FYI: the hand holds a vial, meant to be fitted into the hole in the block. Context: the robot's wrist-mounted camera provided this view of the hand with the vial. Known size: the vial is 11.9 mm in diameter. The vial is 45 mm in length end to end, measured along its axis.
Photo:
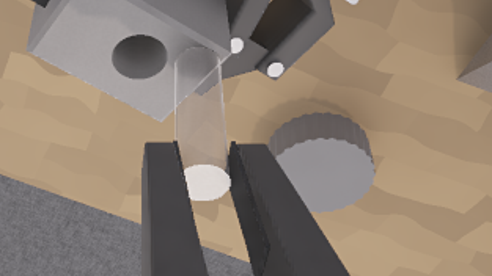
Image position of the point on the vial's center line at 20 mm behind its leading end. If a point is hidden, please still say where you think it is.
(199, 111)
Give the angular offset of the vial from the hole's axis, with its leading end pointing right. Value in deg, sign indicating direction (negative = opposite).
1
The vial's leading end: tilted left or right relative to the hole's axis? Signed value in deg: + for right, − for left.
1
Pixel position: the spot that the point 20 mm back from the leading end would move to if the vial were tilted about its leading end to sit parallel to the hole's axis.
(200, 112)
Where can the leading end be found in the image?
(197, 63)
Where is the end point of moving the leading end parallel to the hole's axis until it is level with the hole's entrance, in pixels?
(197, 62)
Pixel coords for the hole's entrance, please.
(139, 57)
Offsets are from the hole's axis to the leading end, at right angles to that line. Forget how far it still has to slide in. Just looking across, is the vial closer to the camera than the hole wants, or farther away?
farther away
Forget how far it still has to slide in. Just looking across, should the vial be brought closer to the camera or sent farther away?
closer
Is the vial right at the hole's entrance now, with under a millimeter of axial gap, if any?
Yes
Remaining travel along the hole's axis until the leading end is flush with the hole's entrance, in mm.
0.3 mm
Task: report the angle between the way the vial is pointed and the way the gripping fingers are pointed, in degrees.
10
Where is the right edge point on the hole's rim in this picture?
(167, 55)
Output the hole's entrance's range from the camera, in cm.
19.2 cm
